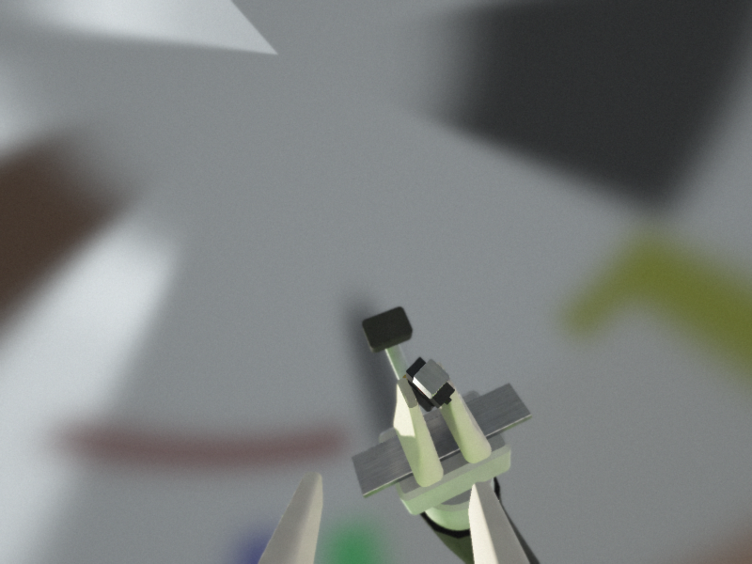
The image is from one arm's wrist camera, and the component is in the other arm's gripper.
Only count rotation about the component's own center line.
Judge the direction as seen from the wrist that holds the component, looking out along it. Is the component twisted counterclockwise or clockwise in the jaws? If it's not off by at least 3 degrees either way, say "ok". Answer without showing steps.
clockwise
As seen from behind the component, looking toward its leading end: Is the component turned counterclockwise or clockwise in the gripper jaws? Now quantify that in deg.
clockwise, 21 degrees
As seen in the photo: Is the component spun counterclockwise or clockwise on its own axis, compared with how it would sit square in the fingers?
counterclockwise
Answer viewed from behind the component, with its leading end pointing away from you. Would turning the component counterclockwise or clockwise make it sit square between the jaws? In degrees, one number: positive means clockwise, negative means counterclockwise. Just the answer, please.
-21
